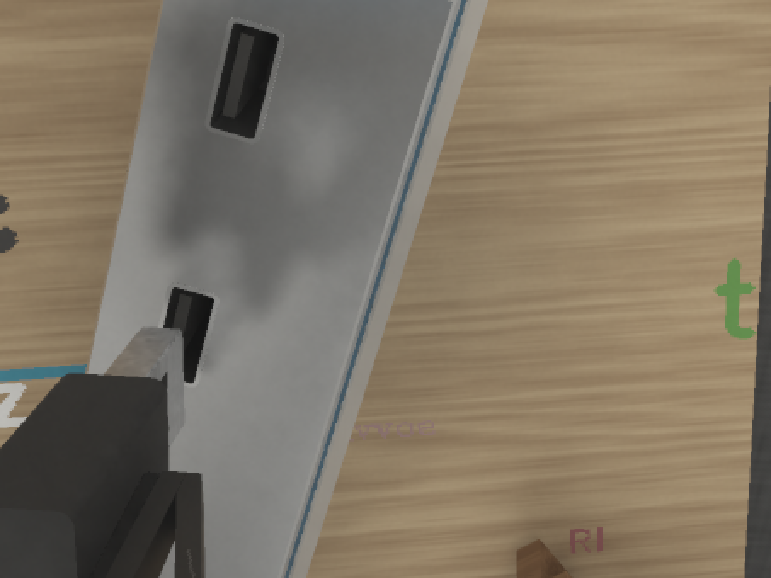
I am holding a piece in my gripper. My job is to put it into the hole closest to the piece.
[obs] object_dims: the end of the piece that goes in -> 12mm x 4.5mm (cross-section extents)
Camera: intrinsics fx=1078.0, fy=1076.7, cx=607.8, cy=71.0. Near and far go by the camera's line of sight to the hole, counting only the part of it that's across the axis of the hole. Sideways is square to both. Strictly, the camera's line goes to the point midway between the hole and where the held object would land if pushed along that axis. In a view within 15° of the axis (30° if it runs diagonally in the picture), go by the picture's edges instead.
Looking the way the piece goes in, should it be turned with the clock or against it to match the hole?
With it

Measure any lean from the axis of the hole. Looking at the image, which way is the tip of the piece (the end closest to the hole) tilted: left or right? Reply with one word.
right

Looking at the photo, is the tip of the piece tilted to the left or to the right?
To the right.

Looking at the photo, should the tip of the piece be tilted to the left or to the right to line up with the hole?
To the left.

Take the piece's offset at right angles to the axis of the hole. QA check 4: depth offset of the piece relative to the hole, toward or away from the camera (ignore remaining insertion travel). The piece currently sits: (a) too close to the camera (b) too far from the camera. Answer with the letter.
b

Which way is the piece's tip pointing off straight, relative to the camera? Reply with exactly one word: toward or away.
away

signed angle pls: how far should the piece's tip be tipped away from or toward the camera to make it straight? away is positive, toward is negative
-5°
